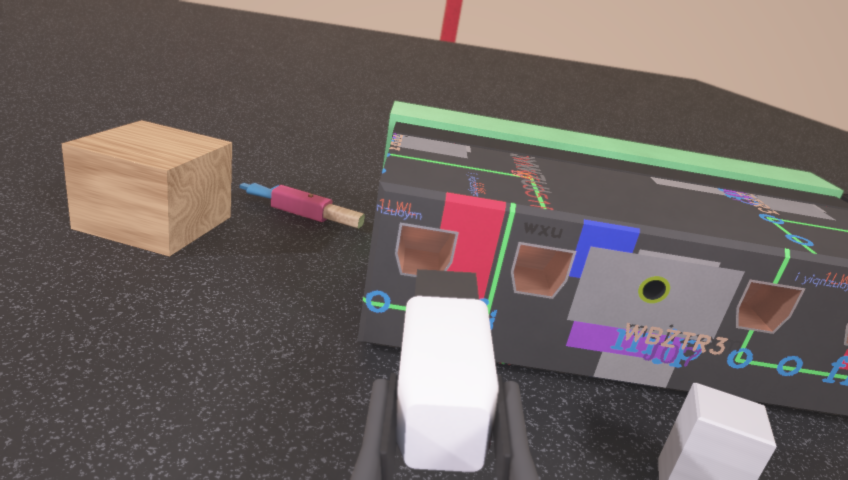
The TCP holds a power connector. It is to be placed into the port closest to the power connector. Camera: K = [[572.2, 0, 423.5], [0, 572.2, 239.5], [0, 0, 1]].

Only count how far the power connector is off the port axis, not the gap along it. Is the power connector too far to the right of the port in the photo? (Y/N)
Y
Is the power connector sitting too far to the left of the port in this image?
No
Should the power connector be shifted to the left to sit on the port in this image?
Yes
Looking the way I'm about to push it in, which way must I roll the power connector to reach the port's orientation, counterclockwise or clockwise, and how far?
Clockwise, 7°.
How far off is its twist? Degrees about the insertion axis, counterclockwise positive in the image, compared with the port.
+7
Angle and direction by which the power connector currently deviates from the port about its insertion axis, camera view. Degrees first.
7° counterclockwise
